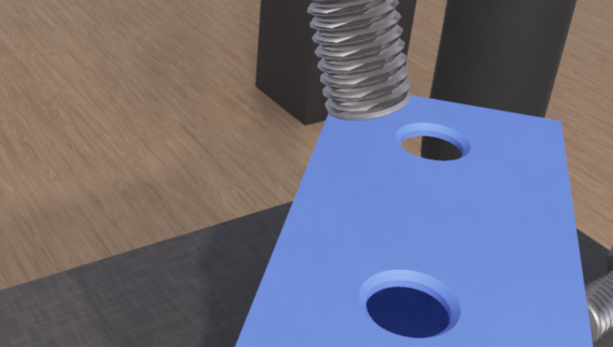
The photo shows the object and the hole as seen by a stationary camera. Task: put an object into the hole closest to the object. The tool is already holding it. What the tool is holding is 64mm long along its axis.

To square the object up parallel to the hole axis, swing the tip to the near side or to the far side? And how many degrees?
far side, 3 degrees
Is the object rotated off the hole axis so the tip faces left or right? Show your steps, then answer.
Tip at [369, 104]
20 mm back along its center line: [355, 20]
If it were straight, that would be at [381, 22]
The difference has a component of 26.7 px left
At about 4.62 px/mm, that's 26.7 / 4.62 = 5.8 mm
Its upper end leans asin(5.8 / 20) = 17° that way, so its tip points right
Final answer: right
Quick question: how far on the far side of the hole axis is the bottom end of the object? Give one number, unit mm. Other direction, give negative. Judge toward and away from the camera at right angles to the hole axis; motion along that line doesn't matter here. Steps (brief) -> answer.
Tip at [369, 104], hole at [409, 302]
Gap along the axis ≈ 46.9 mm
Pushed straight in, it lands at [345, 265]
Its miss has a component of 23.9 px to the far side
Scale that way ≈ 2.5 px/mm
Offset = 23.9 / 2.5 = 9.6 mm
Final answer: 9.6
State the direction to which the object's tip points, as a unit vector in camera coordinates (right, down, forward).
[0.19, 0.88, 0.43]
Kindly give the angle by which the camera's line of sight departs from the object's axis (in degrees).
69 degrees
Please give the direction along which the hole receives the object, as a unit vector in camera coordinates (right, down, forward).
[-0.09, 0.84, 0.53]
